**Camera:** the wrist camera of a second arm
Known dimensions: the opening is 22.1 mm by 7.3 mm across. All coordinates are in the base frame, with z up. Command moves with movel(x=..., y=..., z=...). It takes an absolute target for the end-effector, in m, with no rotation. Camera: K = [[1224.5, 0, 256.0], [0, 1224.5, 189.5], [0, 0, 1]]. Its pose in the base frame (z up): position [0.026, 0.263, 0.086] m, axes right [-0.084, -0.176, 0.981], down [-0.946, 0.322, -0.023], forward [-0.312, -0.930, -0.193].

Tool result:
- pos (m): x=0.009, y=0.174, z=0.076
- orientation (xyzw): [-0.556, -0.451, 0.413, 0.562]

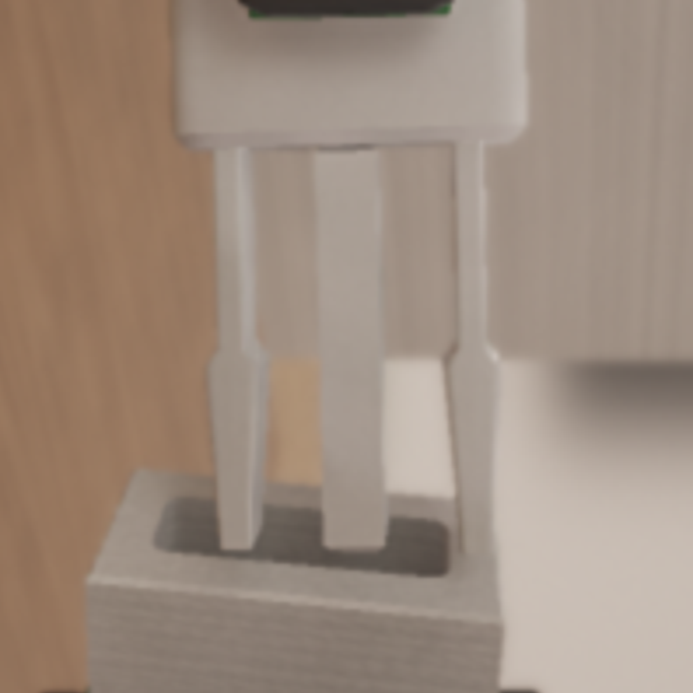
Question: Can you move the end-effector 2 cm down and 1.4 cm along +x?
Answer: movel(x=0.023, y=0.174, z=0.056)
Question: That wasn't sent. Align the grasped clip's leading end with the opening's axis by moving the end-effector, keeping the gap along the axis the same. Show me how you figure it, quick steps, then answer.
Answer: Now at x=0.009, y=0.174, z=0.076
Move by x=0.000, y=-0.003, z=-0.004
x: 0.009 + 0.000 = 0.009
y: 0.174 - 0.003 = 0.171
z: 0.076 - 0.004 = 0.072
So: movel(x=0.009, y=0.171, z=0.072)
